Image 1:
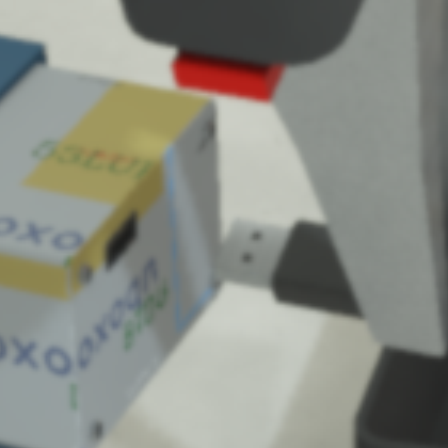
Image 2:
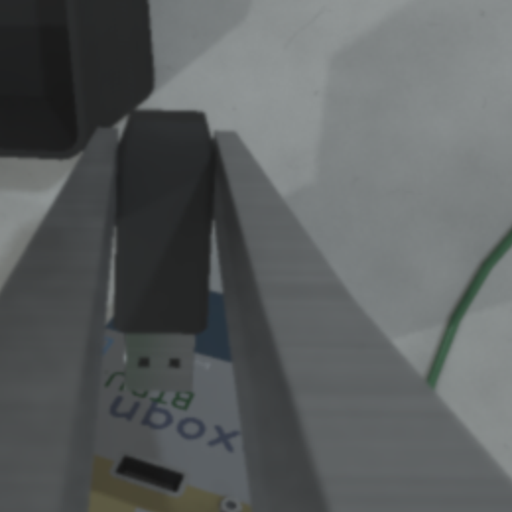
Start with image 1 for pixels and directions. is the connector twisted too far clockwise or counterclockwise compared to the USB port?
counterclockwise
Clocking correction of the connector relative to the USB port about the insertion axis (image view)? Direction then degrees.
CW 20 deg
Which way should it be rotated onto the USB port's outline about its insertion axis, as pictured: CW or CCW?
CW
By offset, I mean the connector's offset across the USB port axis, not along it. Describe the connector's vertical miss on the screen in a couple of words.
Too far up
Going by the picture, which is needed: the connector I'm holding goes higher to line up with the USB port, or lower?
lower
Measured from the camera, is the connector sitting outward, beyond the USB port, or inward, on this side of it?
Inward
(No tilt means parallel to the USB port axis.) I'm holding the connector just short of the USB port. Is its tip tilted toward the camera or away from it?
Toward the camera.
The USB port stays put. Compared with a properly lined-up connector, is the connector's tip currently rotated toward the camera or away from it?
The tip is rotated 2° toward the camera.
